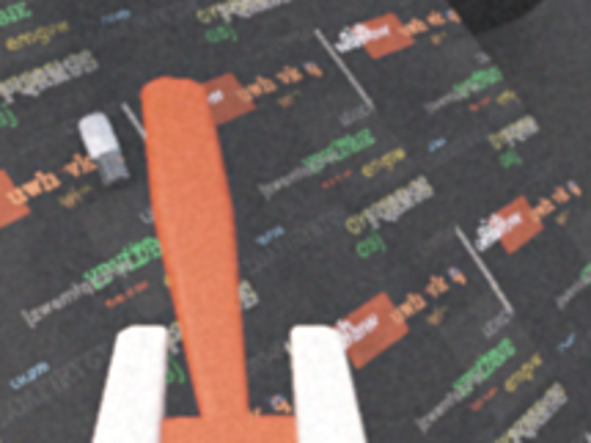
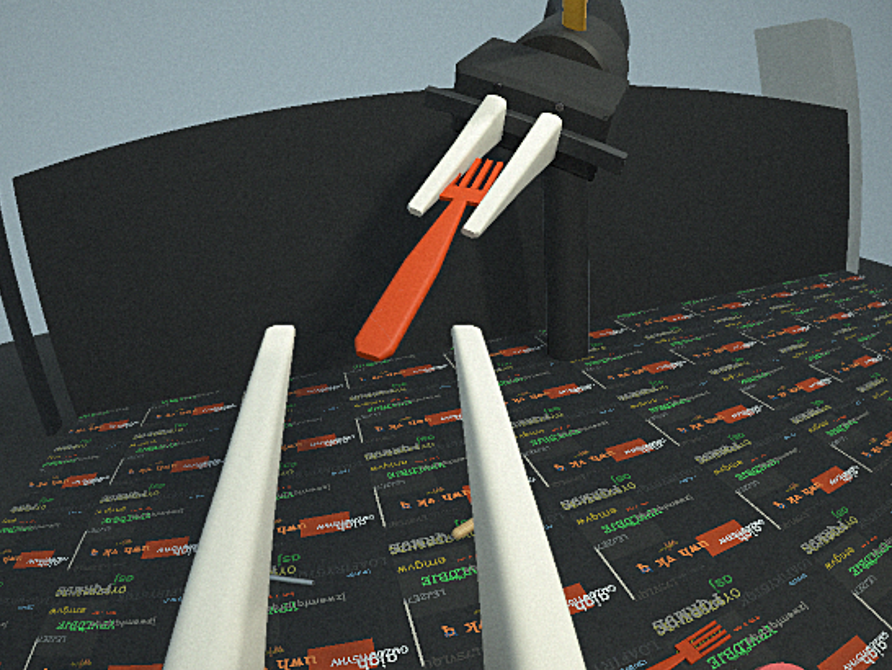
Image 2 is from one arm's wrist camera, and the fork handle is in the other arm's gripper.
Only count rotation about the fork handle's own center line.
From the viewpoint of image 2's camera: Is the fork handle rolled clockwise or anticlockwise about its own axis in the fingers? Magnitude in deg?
Anticlockwise, 7.0 deg
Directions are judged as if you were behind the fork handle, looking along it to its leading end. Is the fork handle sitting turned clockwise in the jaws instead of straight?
Yes
